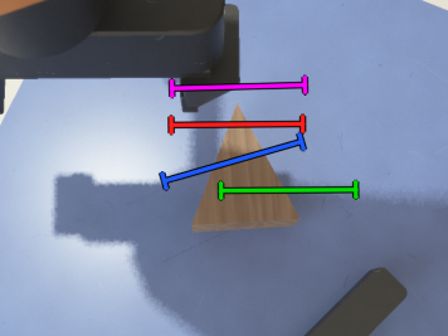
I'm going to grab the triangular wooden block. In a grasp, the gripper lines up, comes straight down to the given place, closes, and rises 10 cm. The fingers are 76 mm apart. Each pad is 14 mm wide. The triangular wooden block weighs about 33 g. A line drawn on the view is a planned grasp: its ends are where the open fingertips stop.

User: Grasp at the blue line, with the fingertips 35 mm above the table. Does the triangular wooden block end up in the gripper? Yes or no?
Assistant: No
